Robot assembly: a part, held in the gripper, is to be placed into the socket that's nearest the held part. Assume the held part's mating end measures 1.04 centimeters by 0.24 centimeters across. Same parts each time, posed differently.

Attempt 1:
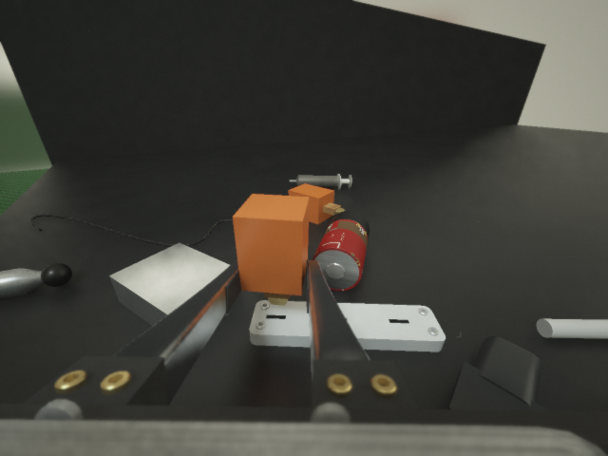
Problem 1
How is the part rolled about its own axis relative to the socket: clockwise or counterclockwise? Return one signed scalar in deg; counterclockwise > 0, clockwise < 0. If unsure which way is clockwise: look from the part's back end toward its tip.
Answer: -5
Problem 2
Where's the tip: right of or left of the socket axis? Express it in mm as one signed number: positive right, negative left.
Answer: +1.4
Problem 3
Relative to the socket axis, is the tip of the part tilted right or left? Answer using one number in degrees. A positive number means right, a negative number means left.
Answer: 0
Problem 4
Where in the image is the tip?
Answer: [278, 304]
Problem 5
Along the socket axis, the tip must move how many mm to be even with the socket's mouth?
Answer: 6.3 mm

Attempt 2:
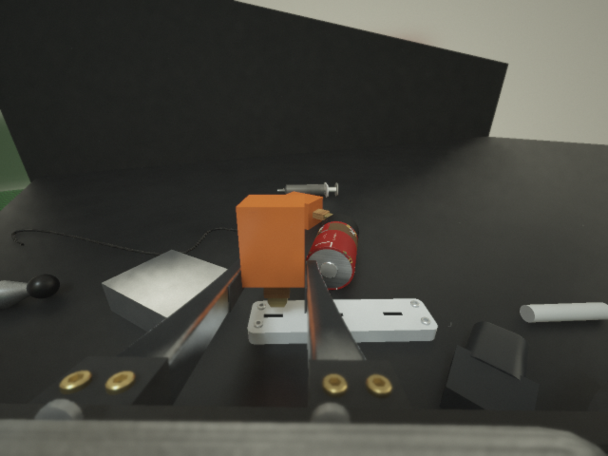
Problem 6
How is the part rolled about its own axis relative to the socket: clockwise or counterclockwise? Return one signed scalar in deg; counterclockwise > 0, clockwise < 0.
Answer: -2
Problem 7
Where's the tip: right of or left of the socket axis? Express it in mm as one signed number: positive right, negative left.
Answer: +2.5
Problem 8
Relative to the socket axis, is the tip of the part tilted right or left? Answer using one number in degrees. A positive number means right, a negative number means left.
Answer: 0
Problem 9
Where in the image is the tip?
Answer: [277, 306]
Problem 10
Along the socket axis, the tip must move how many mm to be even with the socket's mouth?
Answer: 8.0 mm

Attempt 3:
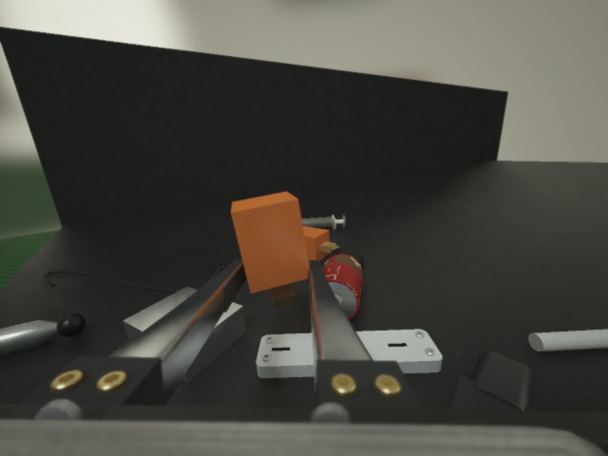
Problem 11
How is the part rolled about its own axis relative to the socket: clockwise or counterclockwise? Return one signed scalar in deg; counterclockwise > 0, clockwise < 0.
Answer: +14
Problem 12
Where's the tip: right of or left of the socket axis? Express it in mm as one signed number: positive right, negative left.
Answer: +3.8
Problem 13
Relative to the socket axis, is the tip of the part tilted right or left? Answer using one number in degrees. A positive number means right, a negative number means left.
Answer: +6
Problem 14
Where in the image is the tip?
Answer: [284, 306]
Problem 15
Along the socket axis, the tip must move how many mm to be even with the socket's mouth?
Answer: 29.9 mm

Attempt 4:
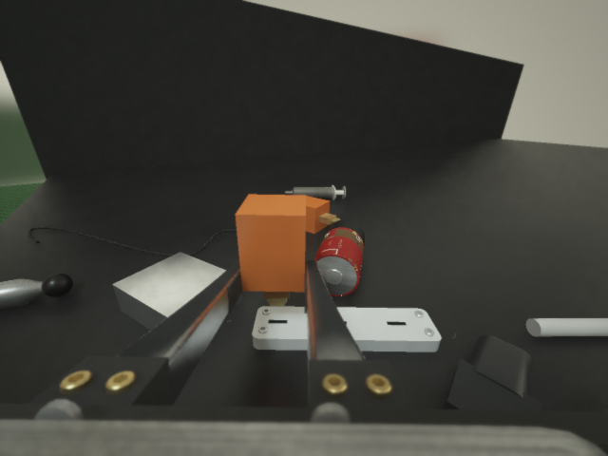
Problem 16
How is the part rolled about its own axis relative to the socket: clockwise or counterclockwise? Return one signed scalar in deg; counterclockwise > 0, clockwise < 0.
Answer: 0
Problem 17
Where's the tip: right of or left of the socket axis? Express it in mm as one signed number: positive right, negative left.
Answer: 0.0
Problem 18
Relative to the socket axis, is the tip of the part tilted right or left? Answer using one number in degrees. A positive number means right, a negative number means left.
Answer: 0
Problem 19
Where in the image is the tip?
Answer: [277, 304]
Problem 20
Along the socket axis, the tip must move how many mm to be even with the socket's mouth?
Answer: 11.9 mm

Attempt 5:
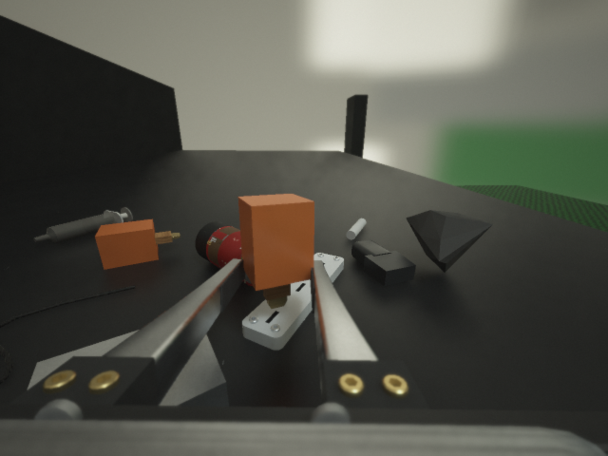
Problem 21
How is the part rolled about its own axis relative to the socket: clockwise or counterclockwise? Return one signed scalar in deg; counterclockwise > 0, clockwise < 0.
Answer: -39
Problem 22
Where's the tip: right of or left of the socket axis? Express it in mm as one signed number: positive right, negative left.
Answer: +2.8
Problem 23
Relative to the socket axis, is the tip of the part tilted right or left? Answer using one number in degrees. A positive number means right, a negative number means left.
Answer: 0
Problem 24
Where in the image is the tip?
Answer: [277, 306]
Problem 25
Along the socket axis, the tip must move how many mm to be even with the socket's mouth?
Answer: 7.8 mm

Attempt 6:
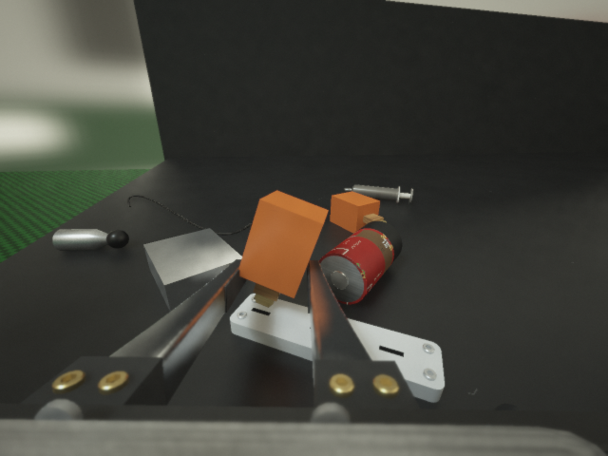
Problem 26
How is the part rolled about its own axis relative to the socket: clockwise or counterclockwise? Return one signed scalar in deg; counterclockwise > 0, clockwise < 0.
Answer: +10
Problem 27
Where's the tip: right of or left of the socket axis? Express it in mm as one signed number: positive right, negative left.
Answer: +1.2
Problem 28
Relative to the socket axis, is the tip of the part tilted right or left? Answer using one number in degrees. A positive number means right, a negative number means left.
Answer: -19
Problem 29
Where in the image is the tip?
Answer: [262, 304]
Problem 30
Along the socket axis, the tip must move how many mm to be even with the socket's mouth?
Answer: 3.0 mm

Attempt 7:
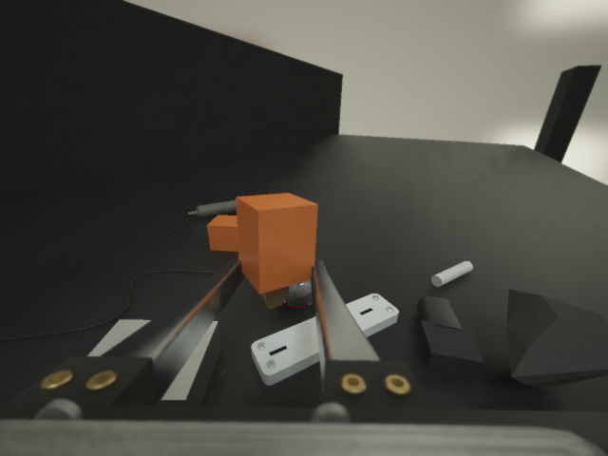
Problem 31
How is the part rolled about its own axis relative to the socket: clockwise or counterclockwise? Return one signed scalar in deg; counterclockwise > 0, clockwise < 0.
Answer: +1
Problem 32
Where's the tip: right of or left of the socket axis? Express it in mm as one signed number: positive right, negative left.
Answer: -0.9
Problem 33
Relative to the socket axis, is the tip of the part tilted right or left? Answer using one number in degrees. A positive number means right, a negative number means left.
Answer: -2
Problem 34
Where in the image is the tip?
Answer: [275, 306]
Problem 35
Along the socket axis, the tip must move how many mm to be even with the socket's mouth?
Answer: 30.1 mm

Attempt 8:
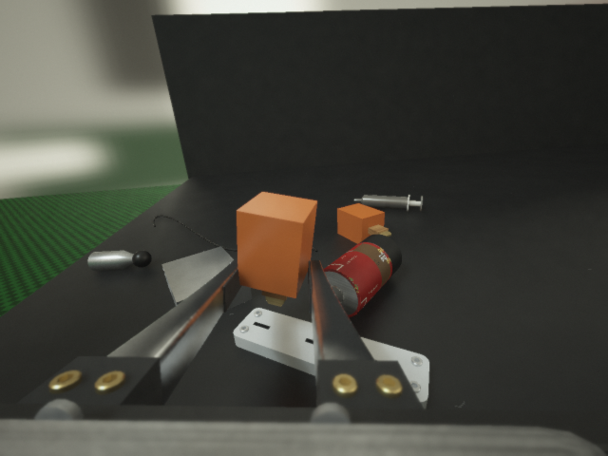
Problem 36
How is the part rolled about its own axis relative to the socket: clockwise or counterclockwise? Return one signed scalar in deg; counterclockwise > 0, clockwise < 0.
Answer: +11
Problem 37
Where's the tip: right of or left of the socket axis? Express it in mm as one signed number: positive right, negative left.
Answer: +8.9
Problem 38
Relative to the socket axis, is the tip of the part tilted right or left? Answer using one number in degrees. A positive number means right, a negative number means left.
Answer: -7
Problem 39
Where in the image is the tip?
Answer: [275, 304]
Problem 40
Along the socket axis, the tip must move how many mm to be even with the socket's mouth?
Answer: 16.2 mm
